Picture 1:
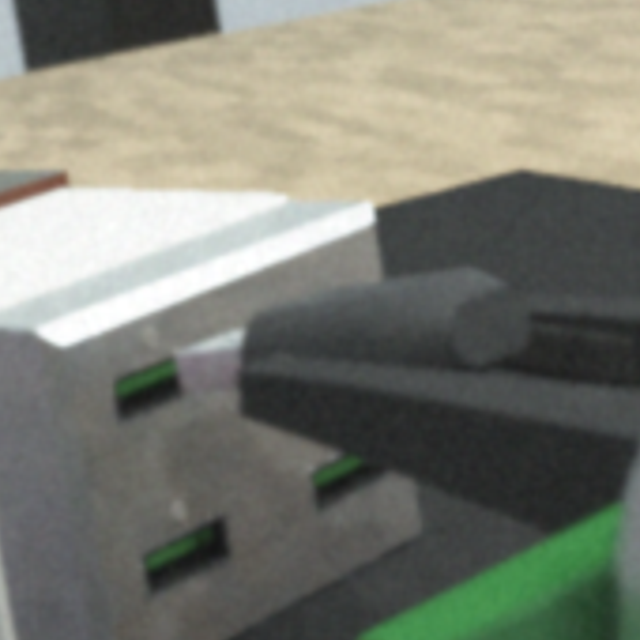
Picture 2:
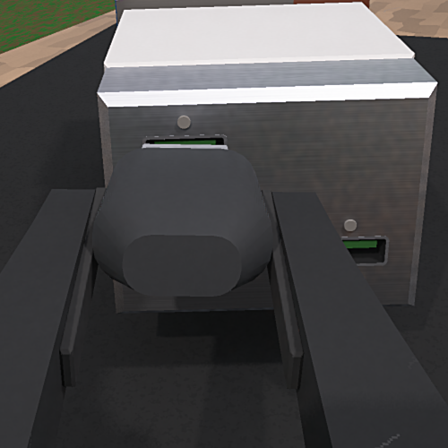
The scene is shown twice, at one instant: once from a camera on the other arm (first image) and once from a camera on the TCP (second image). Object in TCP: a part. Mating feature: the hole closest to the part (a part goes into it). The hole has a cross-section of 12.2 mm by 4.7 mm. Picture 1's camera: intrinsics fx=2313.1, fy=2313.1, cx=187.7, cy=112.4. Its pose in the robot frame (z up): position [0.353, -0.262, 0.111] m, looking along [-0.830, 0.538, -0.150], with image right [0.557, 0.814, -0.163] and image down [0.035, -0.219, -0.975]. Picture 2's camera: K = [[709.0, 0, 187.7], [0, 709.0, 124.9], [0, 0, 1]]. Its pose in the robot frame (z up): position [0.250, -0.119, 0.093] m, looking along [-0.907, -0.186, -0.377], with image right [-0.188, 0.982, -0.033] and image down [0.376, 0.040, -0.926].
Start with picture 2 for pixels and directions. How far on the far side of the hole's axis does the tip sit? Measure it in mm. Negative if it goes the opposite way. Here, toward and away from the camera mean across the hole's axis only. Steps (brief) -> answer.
Picture 2: tip at [184, 159], hole at [185, 152]
Picture 1: tip at [219, 360], hole at [156, 384]
Let g be the gap along the axis, d the offset away from picture 2's camera, and s the offset to the right in picture 2
s ≈ 0.0 mm
In picture 2 it looks 1.0 mm out along the axis: 0.41 g + 0.91 d = 1.0
In picture 1 it looks 6.0 mm out along the axis: 0.69 g + 0.24 d + 0.68 s = 6.0
Solving: g = 9.9 mm, d = -3.3 mm
Answer: -3.3
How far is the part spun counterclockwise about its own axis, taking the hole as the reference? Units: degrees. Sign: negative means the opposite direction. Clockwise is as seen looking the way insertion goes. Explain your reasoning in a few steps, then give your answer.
Across its tip, its midline runs from [142, 158] to [226, 160]
Matched to the hole, that would run from [142, 160] to [226, 158]
So it's rolled about 3° clockwise
Answer: -3
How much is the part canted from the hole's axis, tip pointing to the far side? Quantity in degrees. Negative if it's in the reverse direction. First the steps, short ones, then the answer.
Tip at [184, 159]
30 mm back along its center line: [182, 239]
If it were straight, that would be at [182, 282]
The difference has a component of 40.1 px to the near side
At about 8.37 px/mm, that's 40.1 / 8.37 = 4.8 mm
Its rear end leans asin(4.8 / 30) = 9° that way, so its tip points to the far side
Answer: 9
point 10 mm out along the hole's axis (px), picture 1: [224, 392]
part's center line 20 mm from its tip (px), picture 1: [361, 342]
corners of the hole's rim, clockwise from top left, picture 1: [111, 380], [193, 346], [201, 388], [118, 424]
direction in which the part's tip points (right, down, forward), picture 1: [-0.67, 0.16, 0.73]
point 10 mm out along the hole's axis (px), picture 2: [184, 180]
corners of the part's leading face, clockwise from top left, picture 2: [142, 143], [227, 144], [226, 175], [142, 173]
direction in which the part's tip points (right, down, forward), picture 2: [0.00, -0.22, 0.97]
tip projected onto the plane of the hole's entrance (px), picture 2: [185, 132]
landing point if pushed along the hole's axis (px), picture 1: [152, 353]
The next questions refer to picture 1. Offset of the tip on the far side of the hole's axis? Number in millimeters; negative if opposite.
-1.1
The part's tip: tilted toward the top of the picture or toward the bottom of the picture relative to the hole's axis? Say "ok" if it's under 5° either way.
down
